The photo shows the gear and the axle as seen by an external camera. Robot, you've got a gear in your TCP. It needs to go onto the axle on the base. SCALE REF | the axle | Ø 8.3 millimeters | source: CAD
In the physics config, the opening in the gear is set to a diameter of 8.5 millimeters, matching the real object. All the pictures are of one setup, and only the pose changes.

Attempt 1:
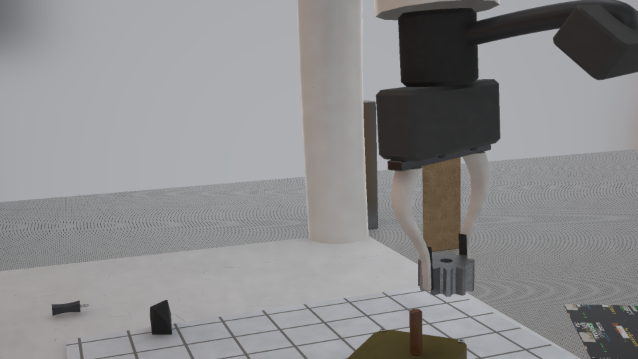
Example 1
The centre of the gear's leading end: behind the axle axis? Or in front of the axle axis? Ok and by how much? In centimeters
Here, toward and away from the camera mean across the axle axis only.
Behind, 1.68 cm
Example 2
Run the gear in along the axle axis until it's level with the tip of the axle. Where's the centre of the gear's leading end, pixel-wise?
(446, 302)
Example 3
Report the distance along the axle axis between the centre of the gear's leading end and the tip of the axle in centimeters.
1.09 cm

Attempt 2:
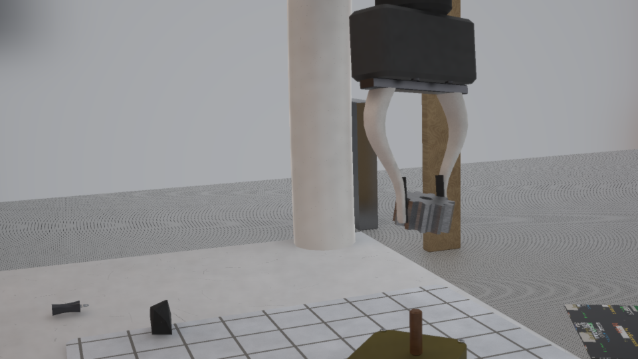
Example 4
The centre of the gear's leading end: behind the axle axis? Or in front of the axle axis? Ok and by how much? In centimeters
Behind, 0.13 cm
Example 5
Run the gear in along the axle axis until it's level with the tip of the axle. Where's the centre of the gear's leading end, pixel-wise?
(422, 309)
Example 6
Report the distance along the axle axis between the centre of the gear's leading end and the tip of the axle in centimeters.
5.62 cm

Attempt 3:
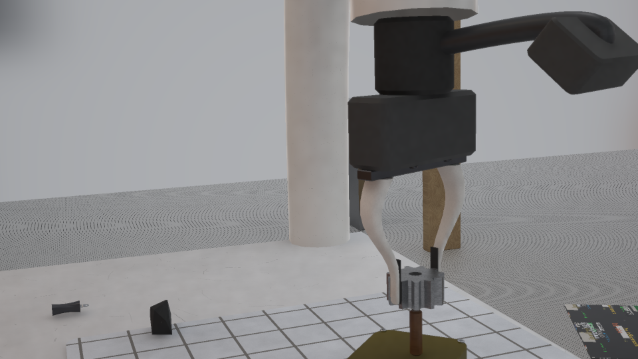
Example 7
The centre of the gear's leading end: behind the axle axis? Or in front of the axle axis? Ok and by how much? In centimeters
Behind, 0.01 cm
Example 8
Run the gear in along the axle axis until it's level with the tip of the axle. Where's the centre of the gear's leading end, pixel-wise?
(415, 310)
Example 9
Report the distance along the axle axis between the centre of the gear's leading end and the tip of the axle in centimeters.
0.63 cm
